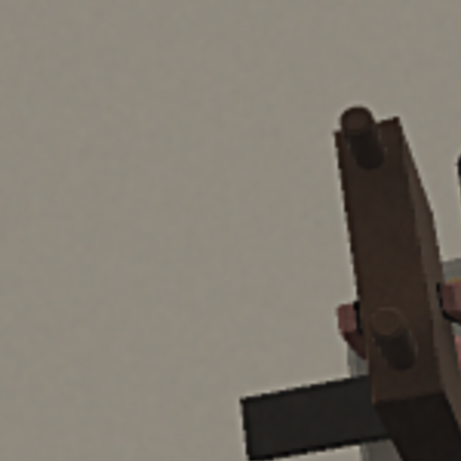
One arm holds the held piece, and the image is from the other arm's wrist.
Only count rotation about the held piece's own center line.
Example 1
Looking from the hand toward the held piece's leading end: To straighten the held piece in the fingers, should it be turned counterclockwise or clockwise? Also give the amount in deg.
Counterclockwise, 5°
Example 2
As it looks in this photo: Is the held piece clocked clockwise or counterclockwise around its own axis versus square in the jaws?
Counterclockwise
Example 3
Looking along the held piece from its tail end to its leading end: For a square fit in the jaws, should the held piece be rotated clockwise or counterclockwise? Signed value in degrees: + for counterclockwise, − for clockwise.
+5
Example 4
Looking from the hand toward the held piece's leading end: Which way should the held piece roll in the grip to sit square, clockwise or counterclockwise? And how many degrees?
Counterclockwise, 5°
